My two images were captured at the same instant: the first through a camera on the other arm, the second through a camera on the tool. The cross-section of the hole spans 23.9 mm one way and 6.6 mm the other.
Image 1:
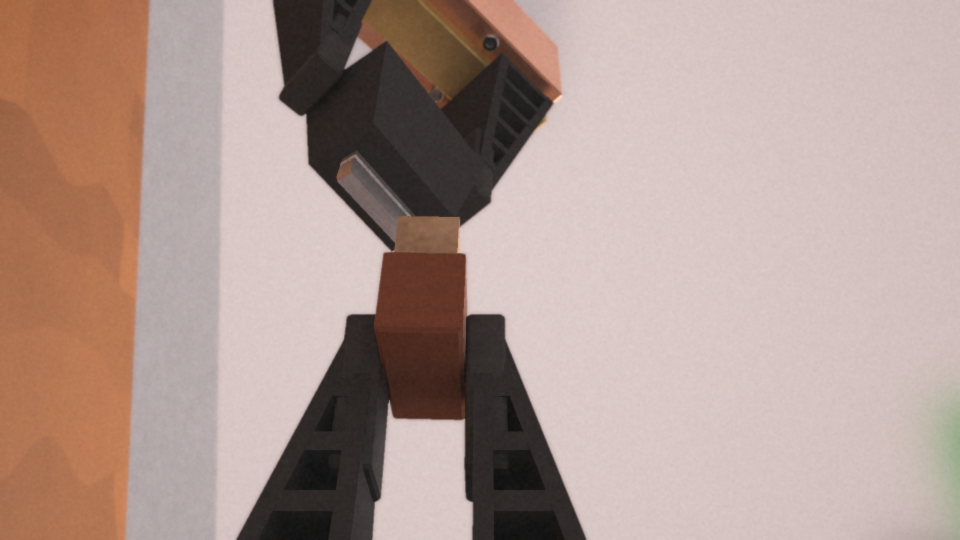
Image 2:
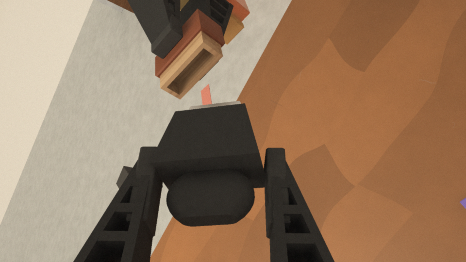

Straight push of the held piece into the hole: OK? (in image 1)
No. Swing the held piece's rear end 3° to the left and 12° toward the viewer, pivoting on its leading end. Twist it 35° anticlockwise, as seen from its rear end. Shift the held piece 11.5 mm to the right and 1.9 mm toward the viewer. Then push it straight in.
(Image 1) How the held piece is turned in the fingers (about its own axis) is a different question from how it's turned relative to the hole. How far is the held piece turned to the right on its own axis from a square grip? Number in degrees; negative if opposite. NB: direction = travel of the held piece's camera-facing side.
11
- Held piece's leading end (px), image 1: (377, 213)
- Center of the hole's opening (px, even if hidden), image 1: (432, 265)
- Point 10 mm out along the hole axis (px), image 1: (436, 224)
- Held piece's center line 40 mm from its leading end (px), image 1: (402, 114)
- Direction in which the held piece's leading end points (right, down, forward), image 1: [-0.04, 0.64, -0.76]
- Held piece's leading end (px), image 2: (215, 106)
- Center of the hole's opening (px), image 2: (190, 72)
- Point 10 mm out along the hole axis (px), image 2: (192, 87)
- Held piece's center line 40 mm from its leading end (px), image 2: (210, 197)
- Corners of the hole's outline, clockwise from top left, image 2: (203, 48), (216, 57), (179, 94), (166, 87)
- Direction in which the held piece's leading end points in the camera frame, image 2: [0.02, -0.80, 0.59]
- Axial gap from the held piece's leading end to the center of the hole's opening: 12.9 mm
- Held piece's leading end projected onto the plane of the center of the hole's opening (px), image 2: (212, 86)
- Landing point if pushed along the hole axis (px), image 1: (370, 265)
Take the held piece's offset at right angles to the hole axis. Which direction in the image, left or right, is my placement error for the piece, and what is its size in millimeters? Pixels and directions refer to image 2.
Right, 7.8 mm
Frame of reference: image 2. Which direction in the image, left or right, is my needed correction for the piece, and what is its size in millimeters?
Left, 7.8 mm
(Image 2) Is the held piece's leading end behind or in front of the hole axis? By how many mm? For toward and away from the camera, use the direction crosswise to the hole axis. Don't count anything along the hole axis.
Behind, 8.6 mm
